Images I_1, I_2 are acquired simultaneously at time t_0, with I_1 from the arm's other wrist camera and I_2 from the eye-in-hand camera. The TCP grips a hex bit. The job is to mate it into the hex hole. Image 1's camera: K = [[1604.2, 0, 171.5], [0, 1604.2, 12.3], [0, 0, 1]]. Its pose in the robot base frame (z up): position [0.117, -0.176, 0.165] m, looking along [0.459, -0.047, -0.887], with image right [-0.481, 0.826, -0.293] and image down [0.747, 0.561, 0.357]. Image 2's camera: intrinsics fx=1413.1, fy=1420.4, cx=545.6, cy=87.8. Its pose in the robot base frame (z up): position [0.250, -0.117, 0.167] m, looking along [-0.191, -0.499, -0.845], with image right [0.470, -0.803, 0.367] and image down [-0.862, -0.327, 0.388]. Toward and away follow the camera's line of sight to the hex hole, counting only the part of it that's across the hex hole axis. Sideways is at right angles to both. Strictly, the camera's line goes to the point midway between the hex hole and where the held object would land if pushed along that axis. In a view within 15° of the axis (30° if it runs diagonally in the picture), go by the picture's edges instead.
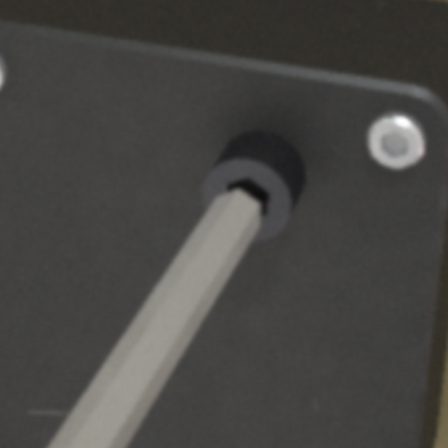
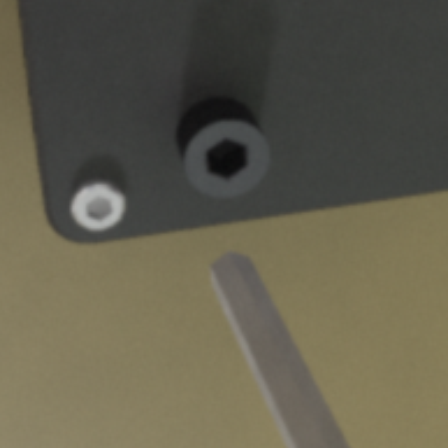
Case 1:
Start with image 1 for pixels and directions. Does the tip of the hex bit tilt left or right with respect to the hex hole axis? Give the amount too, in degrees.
2° right
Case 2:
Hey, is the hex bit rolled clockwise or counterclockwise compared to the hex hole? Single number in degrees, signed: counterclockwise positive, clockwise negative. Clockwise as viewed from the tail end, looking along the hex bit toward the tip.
2
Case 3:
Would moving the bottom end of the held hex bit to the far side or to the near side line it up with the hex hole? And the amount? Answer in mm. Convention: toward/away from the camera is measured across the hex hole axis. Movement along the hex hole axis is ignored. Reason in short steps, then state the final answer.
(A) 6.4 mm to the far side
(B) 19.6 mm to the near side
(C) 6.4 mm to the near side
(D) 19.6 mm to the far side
Image 1: tip at (239, 210), hex hole at (246, 200)
Image 2: tip at (230, 269), hex hole at (227, 159)
Let g be the gap along the axis, d the offset away from image 1's camera, and s the offset to the right in image 1
s ≈ -0.2 mm
In image 1 it looks 1.0 mm out along the axis: 0.52 g + 0.85 d = 1.0
In image 2 it looks 10.2 mm out along the axis: 0.46 g - 0.69 d - 0.55 s = 10.2
Solving: g = 12.4 mm, d = -6.4 mm
Final answer: A
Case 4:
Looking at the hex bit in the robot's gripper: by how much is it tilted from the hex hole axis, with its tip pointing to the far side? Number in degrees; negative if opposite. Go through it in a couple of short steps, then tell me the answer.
If it were straight, the hex bit would be seen about 32° from end-on
It's seen about 35° from end-on
Its tail end leans 35 - 32 = 3° to the far side, so its tip points to the near side
Final answer: -3
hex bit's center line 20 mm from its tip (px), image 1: (160, 333)
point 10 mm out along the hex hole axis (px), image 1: (219, 250)
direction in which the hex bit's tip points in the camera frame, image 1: [0.34, -0.37, 0.86]
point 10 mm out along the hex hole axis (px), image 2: (245, 202)
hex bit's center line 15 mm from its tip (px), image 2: (268, 346)
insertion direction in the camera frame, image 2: [-0.37, -0.39, 0.85]
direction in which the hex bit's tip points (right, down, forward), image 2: [-0.42, -0.36, 0.84]
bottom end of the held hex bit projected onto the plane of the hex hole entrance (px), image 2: (209, 212)
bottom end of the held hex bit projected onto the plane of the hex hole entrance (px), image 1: (272, 150)
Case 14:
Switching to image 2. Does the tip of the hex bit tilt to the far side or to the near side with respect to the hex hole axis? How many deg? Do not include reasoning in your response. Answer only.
1° to the far side
